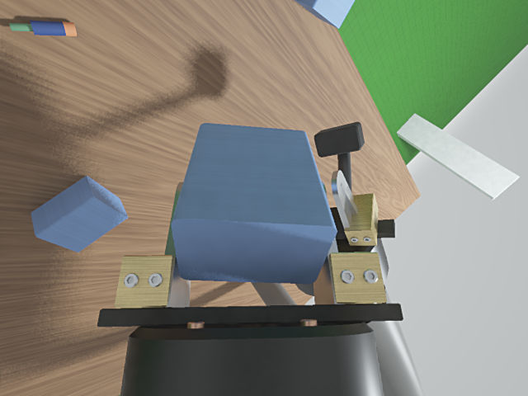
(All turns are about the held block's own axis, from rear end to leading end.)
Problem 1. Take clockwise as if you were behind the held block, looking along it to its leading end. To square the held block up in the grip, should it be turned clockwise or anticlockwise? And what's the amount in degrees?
Anticlockwise, 5.0 degrees
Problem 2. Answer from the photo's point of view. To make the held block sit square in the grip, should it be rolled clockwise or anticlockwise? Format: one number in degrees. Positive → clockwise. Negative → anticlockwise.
-5.0
